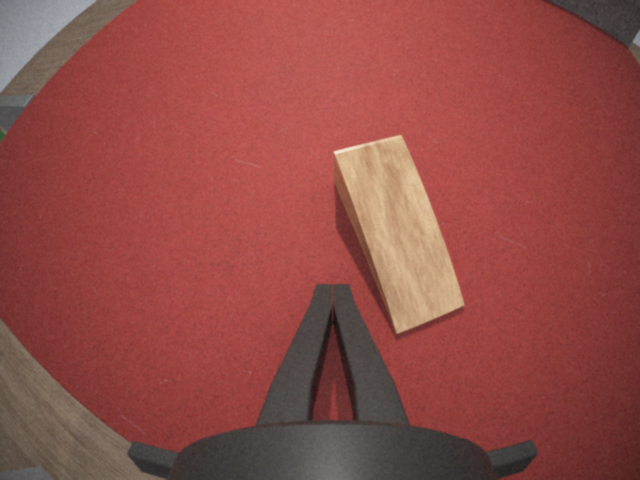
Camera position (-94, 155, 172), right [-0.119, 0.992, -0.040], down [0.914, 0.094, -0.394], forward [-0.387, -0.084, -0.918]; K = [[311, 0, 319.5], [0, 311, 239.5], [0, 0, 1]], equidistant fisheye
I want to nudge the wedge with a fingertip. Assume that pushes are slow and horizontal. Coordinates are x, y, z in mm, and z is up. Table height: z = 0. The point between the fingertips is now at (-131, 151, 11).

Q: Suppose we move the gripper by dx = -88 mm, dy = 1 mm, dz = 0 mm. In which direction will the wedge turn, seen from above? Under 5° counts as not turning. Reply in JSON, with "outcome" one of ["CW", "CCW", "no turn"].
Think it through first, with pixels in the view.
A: The push goes from (332, 294) to (348, 160).
In the view, it goes mostly up.
The center of mass is at (390, 211).
The push's line passes left of the center of mass.
Pushing up, left of the center of mass, turns it clockwise.
Answer: {"outcome": "CW"}

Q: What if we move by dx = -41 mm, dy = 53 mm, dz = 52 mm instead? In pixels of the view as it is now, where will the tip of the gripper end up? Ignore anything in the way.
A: (461, 184)

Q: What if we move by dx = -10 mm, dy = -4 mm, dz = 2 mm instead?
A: (327, 273)

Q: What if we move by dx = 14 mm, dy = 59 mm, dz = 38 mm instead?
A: (467, 316)
